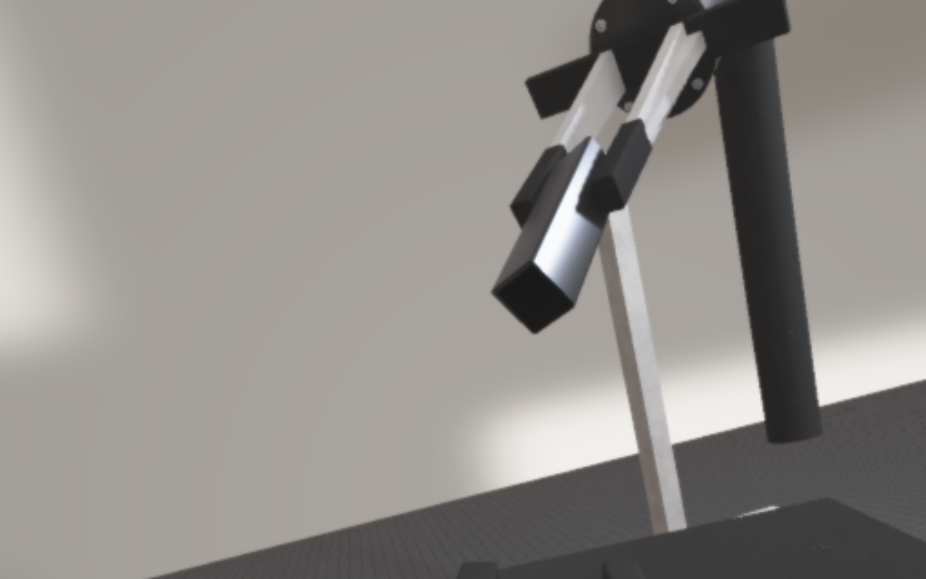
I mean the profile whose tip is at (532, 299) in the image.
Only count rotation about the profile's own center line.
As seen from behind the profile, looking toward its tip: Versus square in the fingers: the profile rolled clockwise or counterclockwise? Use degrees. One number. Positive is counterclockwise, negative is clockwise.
-19.7
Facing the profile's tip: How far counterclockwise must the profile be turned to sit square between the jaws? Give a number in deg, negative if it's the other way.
-19.7
